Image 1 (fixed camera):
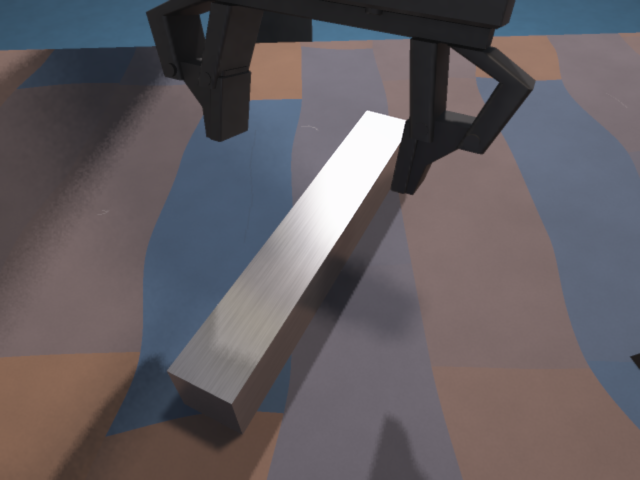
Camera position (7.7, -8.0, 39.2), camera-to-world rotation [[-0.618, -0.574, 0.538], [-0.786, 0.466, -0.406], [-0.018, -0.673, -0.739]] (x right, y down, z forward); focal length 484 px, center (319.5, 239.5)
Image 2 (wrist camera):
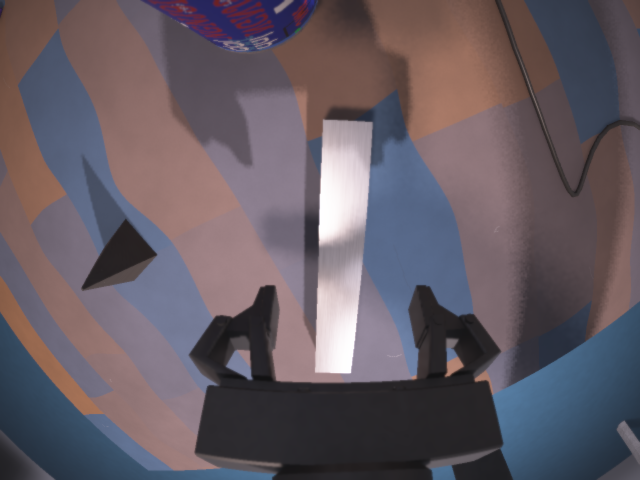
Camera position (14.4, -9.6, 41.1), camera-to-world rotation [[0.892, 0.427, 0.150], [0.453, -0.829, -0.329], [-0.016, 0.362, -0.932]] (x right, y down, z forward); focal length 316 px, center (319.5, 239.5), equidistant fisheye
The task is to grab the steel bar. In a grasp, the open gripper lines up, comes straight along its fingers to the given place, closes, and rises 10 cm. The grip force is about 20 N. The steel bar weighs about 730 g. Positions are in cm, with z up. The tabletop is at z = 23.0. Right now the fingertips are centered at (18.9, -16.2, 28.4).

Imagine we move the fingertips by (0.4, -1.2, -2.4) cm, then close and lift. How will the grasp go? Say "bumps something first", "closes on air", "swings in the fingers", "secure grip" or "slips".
closes on air

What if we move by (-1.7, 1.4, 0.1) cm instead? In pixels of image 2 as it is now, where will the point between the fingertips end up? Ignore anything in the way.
(327, 259)
